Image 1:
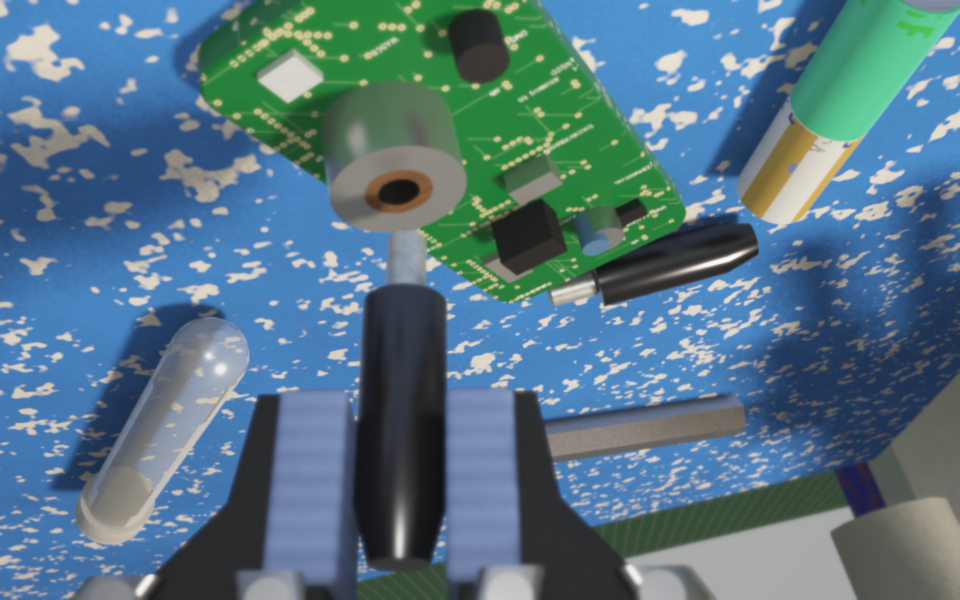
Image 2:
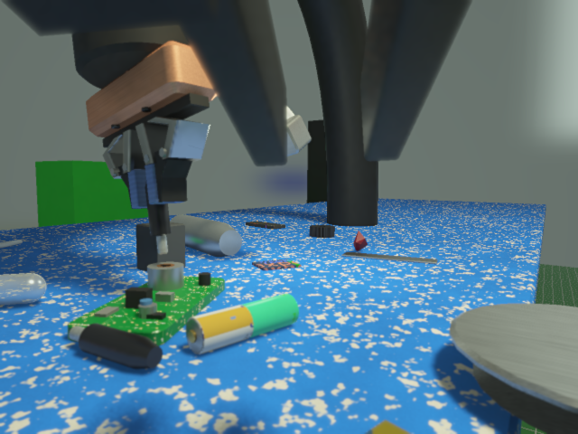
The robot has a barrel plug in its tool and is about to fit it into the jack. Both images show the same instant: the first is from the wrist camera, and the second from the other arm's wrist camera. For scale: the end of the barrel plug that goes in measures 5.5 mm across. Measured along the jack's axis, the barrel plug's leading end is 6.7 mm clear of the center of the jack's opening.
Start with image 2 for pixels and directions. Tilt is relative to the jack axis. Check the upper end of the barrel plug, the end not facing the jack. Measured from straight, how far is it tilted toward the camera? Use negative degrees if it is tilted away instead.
-8.8°
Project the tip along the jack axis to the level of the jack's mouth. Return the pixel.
(163, 265)
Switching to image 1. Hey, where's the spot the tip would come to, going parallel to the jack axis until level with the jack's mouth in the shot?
(399, 198)
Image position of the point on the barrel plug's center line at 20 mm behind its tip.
(403, 365)
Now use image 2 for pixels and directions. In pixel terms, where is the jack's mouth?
(165, 265)
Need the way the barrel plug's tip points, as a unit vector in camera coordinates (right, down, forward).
[0.12, 0.99, -0.02]
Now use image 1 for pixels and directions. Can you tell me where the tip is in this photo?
(407, 236)
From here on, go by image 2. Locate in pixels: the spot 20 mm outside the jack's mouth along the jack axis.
(165, 230)
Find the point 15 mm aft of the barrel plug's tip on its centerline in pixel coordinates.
(160, 227)
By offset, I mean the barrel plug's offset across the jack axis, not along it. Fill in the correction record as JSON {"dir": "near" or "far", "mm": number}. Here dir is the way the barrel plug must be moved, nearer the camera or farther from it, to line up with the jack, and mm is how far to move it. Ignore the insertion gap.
{"dir": "far", "mm": 1}
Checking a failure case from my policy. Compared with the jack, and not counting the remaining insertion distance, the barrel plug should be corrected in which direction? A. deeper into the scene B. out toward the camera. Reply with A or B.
A
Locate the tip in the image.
(163, 254)
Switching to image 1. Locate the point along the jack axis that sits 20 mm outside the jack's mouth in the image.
(422, 312)
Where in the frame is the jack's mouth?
(398, 192)
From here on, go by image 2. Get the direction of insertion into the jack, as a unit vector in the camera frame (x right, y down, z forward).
[-0.01, 1.00, 0.09]
